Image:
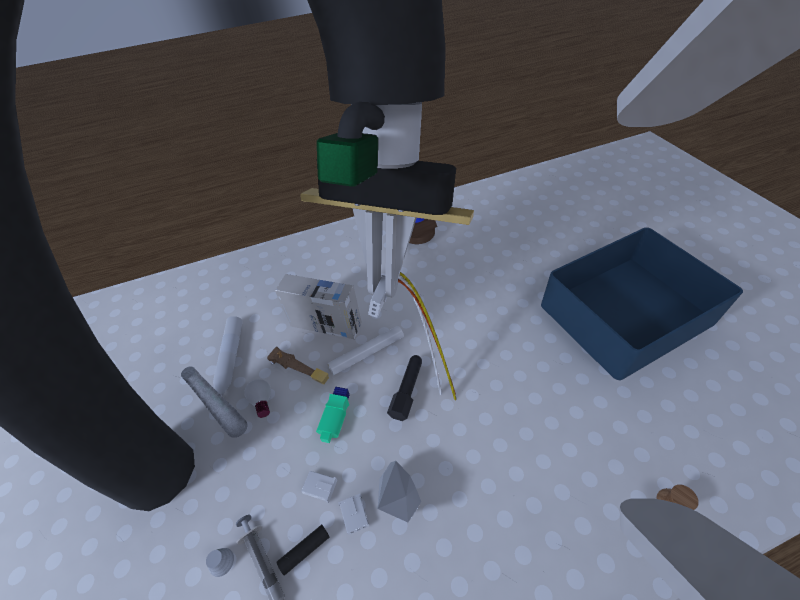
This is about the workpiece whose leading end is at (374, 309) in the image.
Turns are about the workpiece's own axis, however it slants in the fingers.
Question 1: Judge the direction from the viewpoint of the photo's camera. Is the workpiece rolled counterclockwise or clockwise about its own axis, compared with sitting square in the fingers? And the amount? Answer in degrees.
13° clockwise
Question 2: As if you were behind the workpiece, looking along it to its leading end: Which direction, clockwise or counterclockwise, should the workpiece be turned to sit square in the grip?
Clockwise
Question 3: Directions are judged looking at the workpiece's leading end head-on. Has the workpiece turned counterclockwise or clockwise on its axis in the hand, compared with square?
Clockwise
